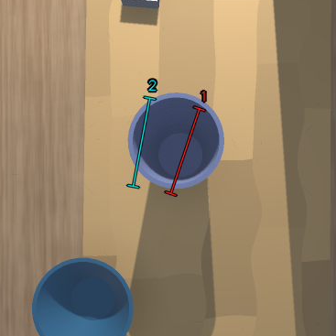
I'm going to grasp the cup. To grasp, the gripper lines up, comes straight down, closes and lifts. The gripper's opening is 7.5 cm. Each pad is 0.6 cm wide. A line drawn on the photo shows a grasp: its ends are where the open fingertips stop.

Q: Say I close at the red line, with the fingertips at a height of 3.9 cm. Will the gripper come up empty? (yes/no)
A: no
